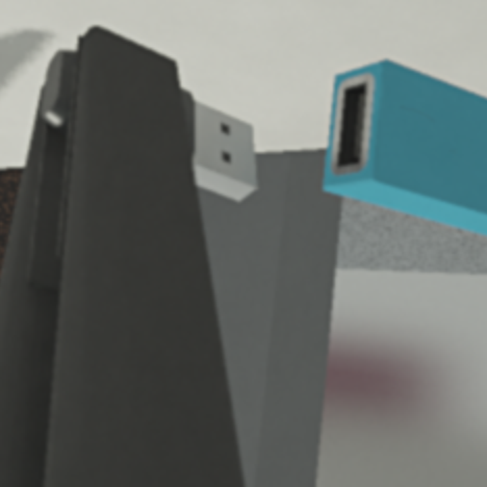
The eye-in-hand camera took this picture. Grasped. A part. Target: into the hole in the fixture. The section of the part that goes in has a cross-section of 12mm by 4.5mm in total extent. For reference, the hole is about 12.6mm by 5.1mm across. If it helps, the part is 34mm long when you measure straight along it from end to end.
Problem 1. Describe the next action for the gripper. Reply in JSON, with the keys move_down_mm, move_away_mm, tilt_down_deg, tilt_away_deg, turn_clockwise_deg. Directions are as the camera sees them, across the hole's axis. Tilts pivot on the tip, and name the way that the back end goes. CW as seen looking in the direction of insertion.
{"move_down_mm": -10.1, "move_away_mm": -9.3, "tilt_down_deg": 5, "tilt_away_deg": -4, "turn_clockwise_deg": 23}

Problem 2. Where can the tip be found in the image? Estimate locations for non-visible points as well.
(247, 162)

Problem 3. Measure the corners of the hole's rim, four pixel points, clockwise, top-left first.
(344, 87), (368, 80), (360, 163), (336, 168)

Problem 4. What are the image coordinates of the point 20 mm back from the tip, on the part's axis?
(136, 117)

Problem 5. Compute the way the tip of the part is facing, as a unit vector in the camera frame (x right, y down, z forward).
[0.86, 0.32, 0.41]

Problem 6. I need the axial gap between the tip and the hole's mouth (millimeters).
9

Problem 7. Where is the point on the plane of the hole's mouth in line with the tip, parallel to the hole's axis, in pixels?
(294, 176)

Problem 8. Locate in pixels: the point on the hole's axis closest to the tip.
(303, 108)

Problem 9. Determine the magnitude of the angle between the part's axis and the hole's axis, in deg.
7
